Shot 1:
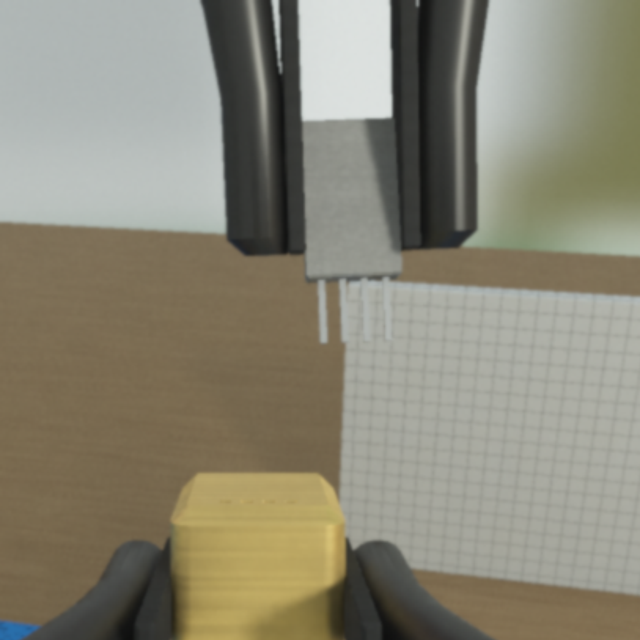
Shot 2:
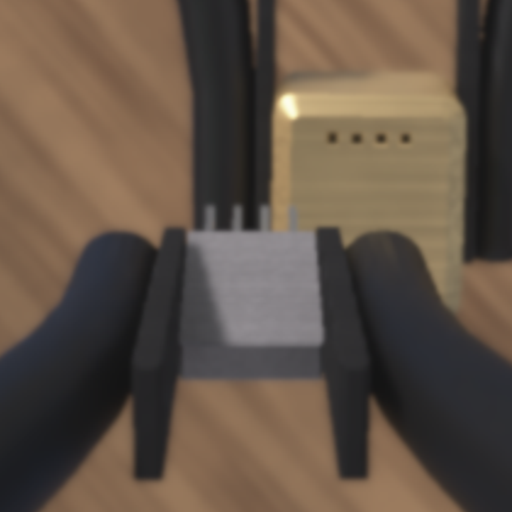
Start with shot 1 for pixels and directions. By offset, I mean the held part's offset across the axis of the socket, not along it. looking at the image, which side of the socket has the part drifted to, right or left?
right
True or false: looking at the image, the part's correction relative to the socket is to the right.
False
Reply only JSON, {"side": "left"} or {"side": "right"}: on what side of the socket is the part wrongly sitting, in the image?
{"side": "right"}
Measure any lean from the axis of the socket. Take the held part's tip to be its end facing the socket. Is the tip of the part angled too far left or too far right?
Too far right
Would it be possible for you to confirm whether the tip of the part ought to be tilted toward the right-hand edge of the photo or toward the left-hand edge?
It ought to be tilted toward the left-hand edge.
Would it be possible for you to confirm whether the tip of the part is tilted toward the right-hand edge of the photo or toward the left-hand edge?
It is tilted toward the right-hand edge.
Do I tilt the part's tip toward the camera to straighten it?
No.
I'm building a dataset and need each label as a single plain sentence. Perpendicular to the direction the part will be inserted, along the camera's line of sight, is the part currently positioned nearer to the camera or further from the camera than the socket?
It is positioned further from the camera.
